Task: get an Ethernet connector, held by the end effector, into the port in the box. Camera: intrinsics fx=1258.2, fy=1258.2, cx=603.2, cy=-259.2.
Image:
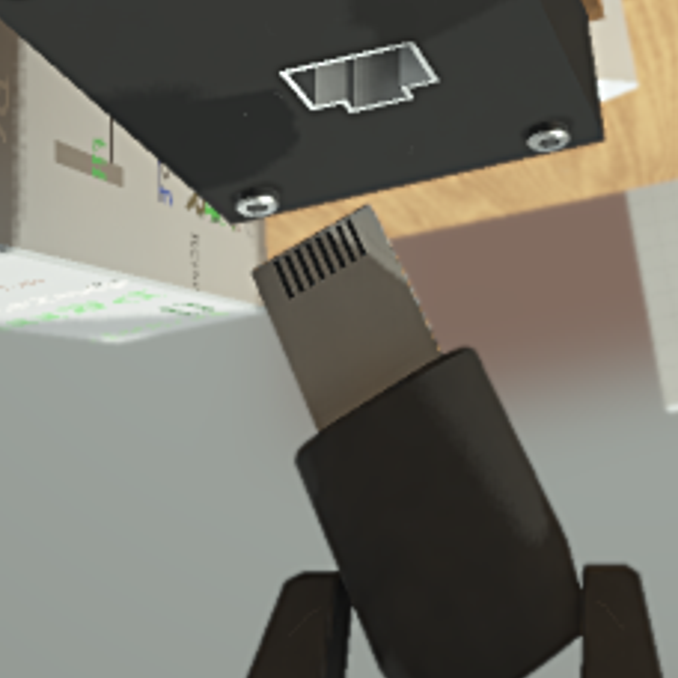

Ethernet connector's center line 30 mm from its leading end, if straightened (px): [307, 630]
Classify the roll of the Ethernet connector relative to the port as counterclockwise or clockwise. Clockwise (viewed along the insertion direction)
clockwise
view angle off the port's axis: 61 degrees
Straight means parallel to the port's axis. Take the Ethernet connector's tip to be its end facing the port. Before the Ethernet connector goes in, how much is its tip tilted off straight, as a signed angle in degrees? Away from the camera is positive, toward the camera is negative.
-10°
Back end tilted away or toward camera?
away
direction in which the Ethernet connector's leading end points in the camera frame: [-0.51, -0.75, 0.42]
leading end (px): [315, 241]
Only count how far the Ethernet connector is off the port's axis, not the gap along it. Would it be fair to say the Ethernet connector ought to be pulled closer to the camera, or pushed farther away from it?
pulled
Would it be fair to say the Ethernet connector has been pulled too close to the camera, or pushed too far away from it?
pushed
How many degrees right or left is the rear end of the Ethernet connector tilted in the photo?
25° right.
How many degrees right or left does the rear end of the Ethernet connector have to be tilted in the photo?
25° left.
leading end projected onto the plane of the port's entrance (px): [318, 98]
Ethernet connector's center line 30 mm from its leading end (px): [465, 575]
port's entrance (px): [360, 76]
